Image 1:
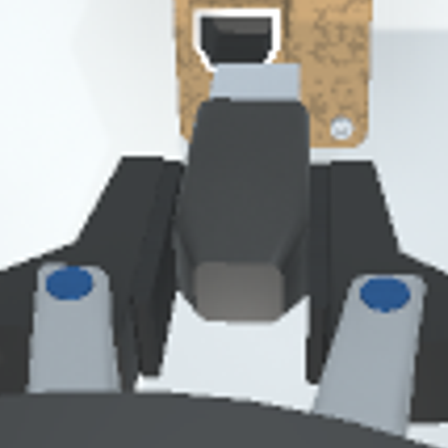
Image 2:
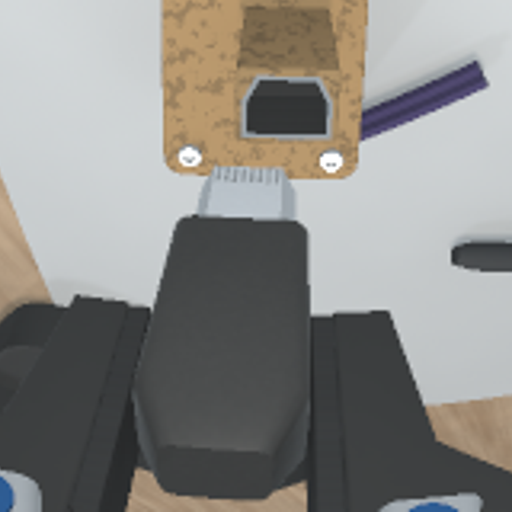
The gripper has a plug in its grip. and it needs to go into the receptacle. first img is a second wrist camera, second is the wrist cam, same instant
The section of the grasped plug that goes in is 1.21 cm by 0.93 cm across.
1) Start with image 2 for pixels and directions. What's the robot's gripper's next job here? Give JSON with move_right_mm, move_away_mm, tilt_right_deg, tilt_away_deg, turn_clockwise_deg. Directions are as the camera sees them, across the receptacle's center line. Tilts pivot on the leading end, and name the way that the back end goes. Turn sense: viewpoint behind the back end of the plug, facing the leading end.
{"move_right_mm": 4.9, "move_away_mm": -2.4, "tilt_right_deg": 1, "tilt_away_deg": 0, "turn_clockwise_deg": 0}
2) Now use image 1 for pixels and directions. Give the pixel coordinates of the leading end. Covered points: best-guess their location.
[258, 90]
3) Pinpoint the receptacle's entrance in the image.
[236, 41]
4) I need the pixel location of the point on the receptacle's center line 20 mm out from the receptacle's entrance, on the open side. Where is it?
[226, 99]
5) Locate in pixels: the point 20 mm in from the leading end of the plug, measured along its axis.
[251, 164]
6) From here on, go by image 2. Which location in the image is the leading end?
[248, 194]
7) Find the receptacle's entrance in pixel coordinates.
[287, 108]
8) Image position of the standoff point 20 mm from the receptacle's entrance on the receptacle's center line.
[287, 175]
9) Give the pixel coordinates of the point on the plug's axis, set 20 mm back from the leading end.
[237, 291]
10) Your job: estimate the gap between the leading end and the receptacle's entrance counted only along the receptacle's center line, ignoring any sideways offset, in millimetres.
21.6
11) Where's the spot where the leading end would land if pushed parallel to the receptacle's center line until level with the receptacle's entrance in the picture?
[255, 120]
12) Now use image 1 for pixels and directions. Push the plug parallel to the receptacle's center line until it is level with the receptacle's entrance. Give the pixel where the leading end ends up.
[265, 29]
